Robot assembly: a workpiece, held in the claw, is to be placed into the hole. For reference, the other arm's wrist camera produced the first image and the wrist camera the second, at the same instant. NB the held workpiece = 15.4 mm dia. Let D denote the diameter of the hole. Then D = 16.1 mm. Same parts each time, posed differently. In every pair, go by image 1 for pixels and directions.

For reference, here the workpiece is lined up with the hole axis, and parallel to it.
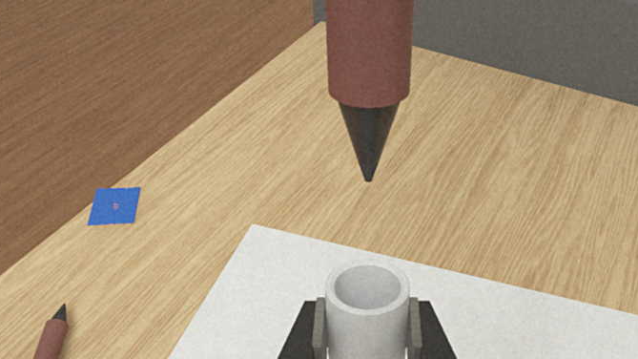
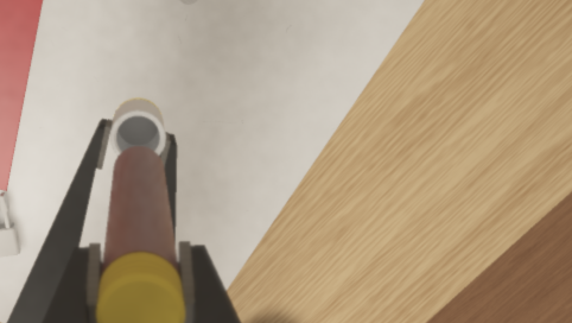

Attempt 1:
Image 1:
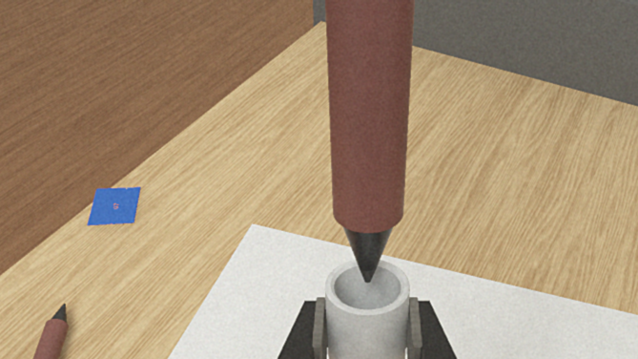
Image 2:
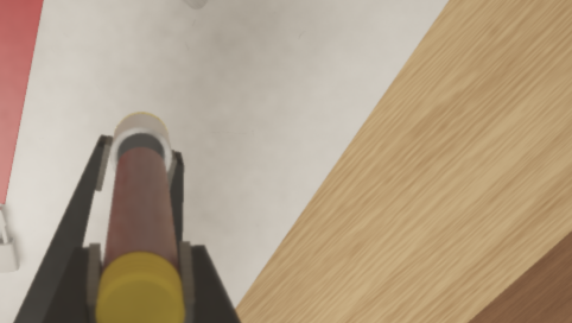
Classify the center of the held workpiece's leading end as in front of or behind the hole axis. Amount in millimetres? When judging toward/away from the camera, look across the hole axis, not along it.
0 mm
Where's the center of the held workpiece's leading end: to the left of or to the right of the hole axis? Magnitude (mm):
0 mm
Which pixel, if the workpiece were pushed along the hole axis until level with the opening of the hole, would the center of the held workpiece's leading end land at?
(367, 283)
